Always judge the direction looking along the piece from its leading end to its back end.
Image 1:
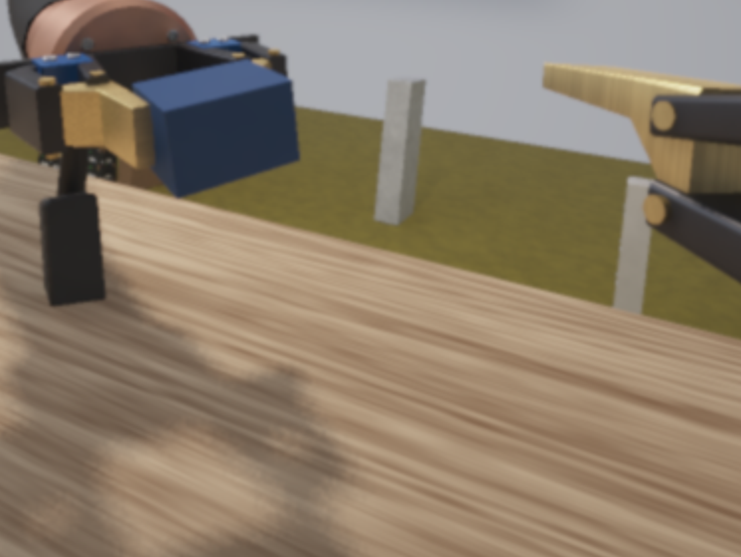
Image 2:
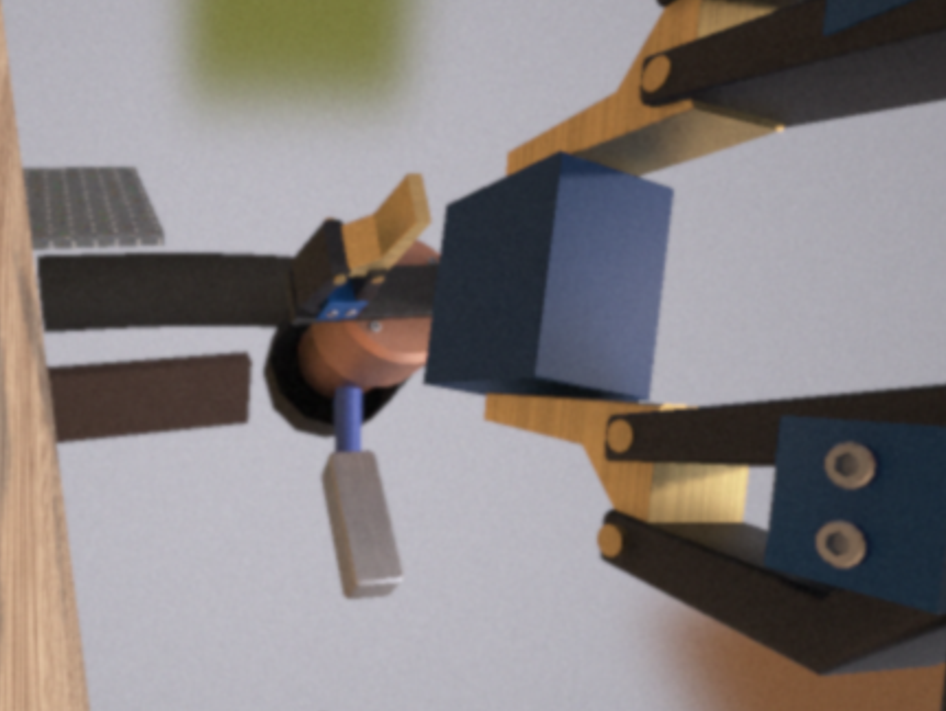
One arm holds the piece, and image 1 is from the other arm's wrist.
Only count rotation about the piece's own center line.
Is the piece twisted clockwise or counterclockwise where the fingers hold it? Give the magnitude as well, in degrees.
counterclockwise, 5°

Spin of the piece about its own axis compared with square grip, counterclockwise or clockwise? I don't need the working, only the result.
counterclockwise
